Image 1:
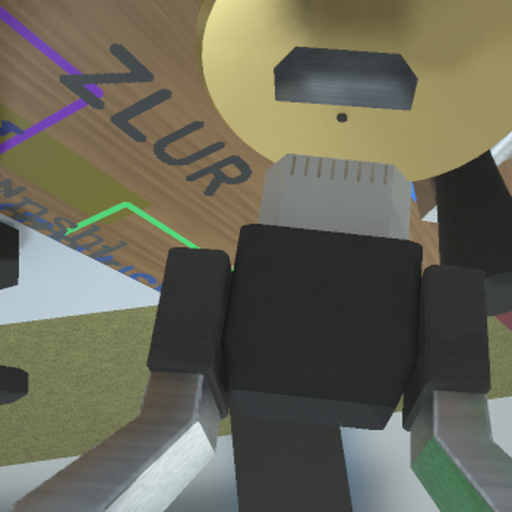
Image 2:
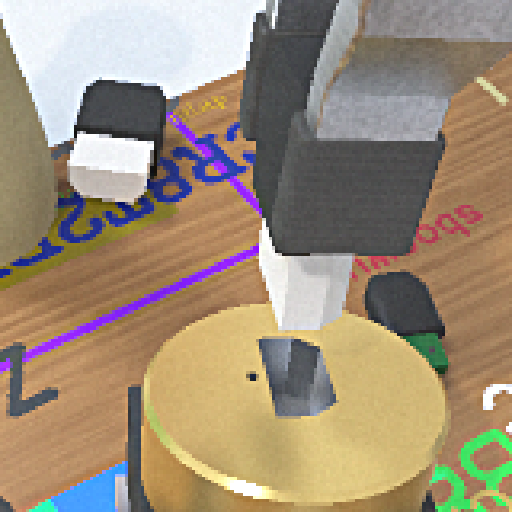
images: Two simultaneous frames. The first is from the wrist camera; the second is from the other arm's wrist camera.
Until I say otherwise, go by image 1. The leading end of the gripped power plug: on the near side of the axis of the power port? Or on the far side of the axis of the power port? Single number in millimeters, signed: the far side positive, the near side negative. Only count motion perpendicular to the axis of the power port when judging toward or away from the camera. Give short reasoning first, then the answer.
Image 1: tip at [338, 180], power port at [345, 79]
Image 2: tip at [300, 293], power port at [297, 375]
Let g be the gap along the axis, d the offset away from image 1's camera, and s the offset to the right in image 1
s ≈ -0.1 mm
In image 1 it looks 14.9 mm out along the axis: 0.71 g + 0.7 d = 14.9
In image 2 it looks 14.2 mm out along the axis: 0.79 g - 0.19 d - 0.58 s = 14.2
Solving: g = 18.5 mm, d = 2.5 mm
So: 2.5
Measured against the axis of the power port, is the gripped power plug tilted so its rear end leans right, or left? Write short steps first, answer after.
Tip at [338, 180]
30 mm back along its center line: [319, 354]
If it were straight, that would be at [327, 355]
The difference has a component of 8.8 px left
At about 6.93 px/mm, that's 8.8 / 6.93 = 1.3 mm
Its rear end leans asin(1.3 / 30) = 2° that way, so its tip points right
So: left
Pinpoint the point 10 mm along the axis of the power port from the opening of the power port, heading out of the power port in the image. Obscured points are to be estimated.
[342, 127]
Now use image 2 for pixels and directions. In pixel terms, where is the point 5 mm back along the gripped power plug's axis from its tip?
[304, 267]
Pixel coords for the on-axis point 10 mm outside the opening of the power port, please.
[305, 332]
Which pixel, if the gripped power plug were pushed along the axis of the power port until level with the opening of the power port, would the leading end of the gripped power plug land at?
[285, 375]
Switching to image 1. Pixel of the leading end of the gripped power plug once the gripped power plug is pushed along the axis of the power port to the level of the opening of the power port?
[344, 89]
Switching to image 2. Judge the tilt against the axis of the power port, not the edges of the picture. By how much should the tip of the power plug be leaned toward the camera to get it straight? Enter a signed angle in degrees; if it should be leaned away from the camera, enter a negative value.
-2°
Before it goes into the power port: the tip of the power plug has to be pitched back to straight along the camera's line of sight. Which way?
Away from the lens
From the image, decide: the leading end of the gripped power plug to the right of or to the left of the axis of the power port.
left
